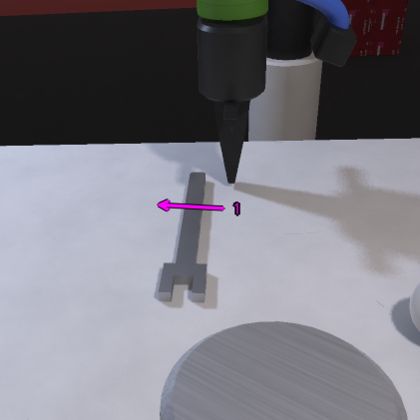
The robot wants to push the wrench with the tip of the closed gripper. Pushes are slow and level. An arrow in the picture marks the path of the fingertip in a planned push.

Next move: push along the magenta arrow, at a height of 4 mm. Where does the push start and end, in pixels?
From (222, 208) to (159, 204)

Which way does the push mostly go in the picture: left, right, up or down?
left

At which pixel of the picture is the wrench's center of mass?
(190, 233)

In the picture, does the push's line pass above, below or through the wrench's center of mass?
Above it

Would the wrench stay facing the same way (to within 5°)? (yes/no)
no
